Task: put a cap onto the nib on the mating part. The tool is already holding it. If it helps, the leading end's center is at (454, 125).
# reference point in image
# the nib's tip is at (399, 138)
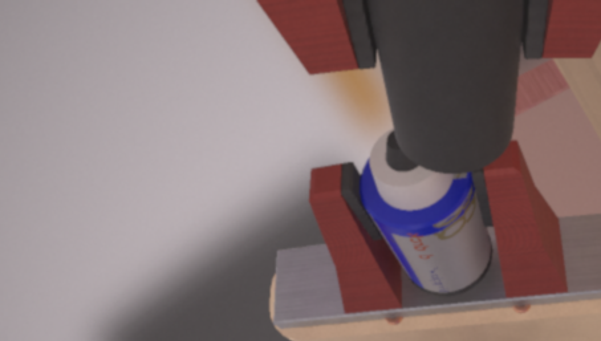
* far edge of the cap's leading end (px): (438, 83)
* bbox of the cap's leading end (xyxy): [395, 81, 513, 175]
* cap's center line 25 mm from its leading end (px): (447, 11)
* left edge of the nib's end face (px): (386, 143)
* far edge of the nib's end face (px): (396, 129)
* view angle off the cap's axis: 37 degrees
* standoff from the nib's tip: 3 mm
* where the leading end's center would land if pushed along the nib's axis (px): (457, 137)
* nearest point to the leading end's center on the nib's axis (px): (394, 127)

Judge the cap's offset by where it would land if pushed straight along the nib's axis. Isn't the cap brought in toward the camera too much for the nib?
Yes

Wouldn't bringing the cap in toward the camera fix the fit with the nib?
No
